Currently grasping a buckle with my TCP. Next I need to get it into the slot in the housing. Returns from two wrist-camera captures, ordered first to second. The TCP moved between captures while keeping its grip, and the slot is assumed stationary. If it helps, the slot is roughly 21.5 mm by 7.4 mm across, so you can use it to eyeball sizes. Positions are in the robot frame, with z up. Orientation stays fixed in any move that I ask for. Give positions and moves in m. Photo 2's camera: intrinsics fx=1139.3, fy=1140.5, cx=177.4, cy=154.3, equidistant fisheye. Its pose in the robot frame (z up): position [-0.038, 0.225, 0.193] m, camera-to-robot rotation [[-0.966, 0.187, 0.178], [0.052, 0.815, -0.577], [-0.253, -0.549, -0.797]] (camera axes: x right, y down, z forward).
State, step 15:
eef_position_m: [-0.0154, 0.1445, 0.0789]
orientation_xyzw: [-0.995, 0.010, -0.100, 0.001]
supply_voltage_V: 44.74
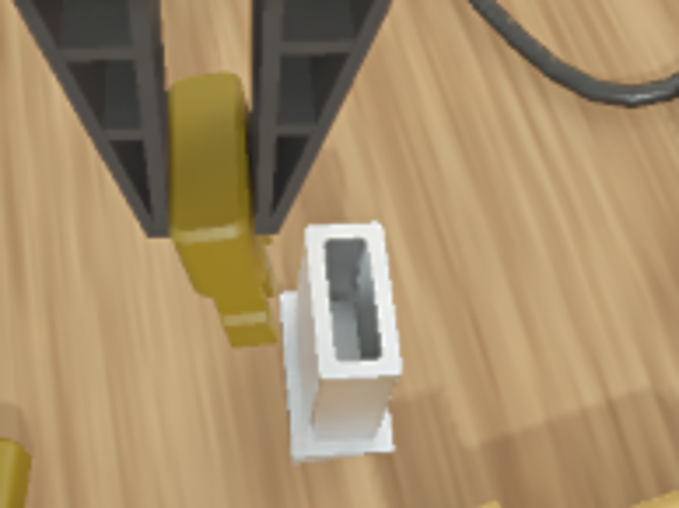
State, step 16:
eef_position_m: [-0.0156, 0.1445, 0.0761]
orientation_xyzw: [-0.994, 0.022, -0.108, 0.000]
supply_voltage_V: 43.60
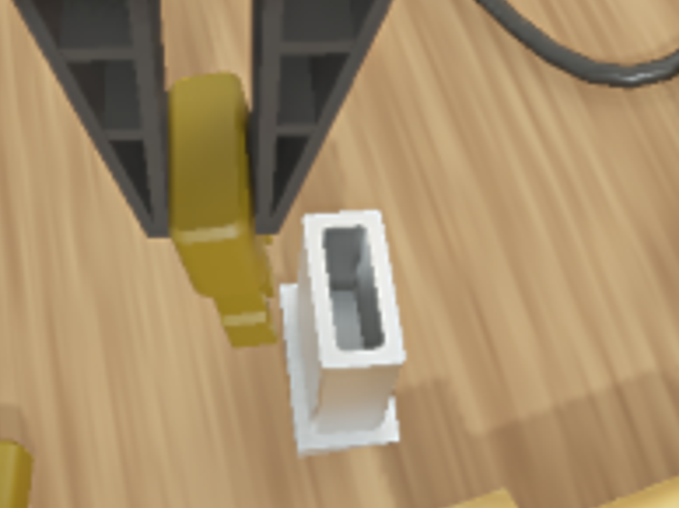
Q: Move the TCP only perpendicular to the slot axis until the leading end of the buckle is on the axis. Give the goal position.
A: [-0.0304, 0.1448, 0.0729]
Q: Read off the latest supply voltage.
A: 43.60 V
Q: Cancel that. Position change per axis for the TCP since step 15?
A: [-0.0002, 0.0000, -0.0028]
